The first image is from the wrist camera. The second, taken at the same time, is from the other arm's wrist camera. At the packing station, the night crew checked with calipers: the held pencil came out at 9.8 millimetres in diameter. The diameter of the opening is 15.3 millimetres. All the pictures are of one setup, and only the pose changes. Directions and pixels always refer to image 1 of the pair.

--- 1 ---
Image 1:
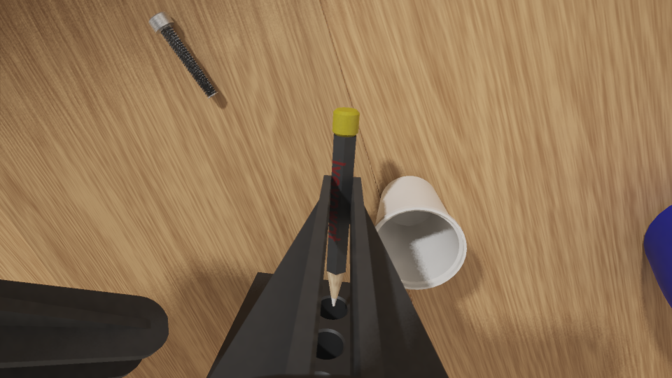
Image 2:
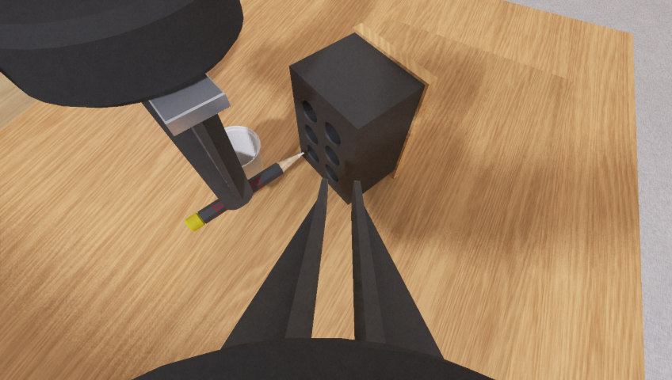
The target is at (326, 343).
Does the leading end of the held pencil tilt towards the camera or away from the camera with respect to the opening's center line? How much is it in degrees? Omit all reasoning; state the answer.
0.0°
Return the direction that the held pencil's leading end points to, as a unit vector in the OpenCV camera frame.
[-0.05, 0.91, 0.42]

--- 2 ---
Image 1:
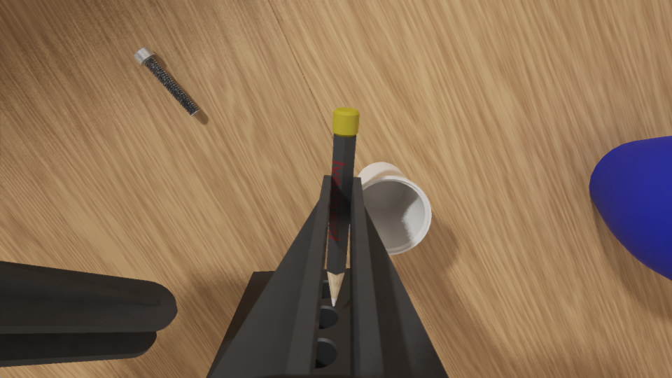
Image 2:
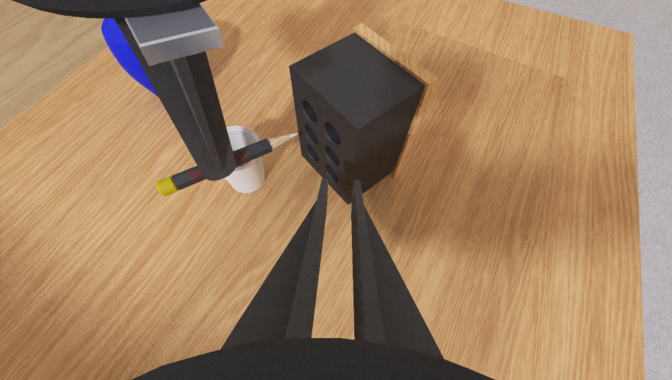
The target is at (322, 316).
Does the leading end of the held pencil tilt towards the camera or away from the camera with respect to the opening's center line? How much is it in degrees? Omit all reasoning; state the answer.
away, 6.0°
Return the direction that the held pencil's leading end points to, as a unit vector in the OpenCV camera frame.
[-0.05, 0.91, 0.42]

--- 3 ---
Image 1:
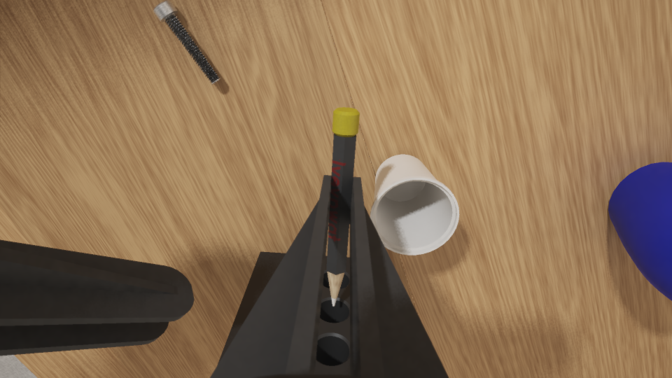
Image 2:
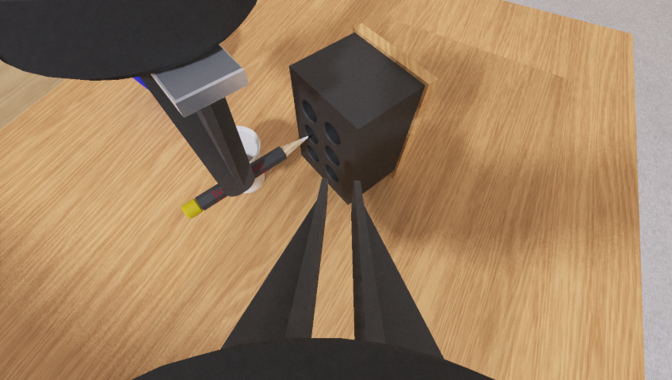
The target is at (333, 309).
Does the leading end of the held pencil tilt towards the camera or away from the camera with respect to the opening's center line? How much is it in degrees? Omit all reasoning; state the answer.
0.0°
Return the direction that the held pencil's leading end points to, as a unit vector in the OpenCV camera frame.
[-0.05, 0.91, 0.42]

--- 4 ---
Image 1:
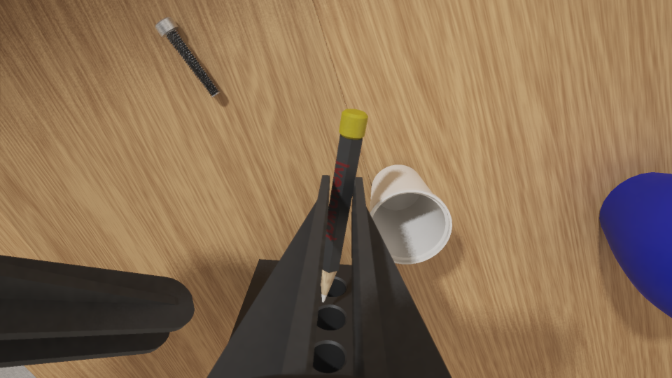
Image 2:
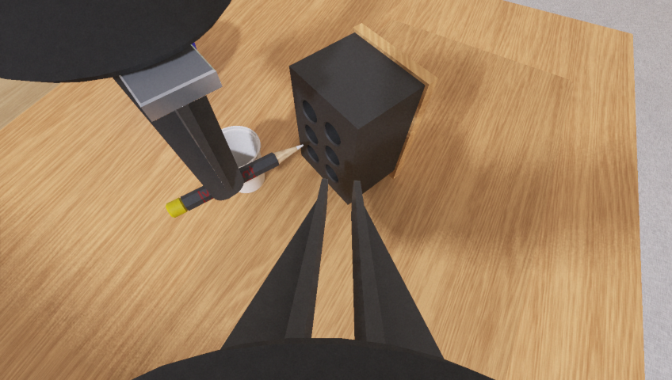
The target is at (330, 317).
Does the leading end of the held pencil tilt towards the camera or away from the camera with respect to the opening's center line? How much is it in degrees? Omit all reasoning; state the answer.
away, 2.1°
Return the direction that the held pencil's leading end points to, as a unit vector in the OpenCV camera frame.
[-0.14, 0.88, 0.45]

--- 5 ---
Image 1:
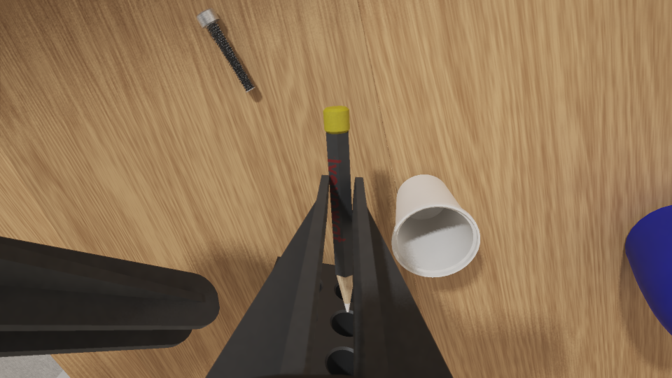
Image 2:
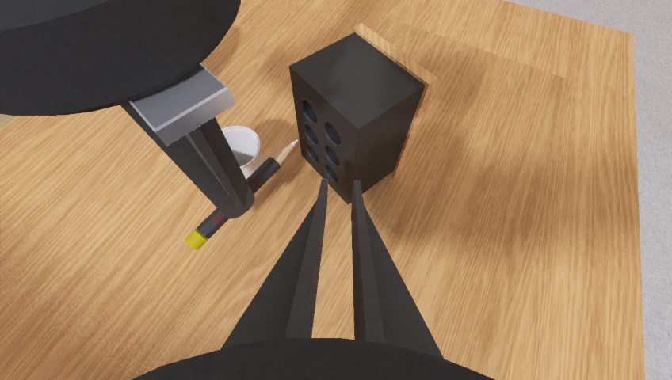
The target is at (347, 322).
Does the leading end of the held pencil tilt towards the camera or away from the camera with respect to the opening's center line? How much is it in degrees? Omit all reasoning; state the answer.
towards, 4.4°
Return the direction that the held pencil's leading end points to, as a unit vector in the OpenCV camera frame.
[0.06, 0.94, 0.34]
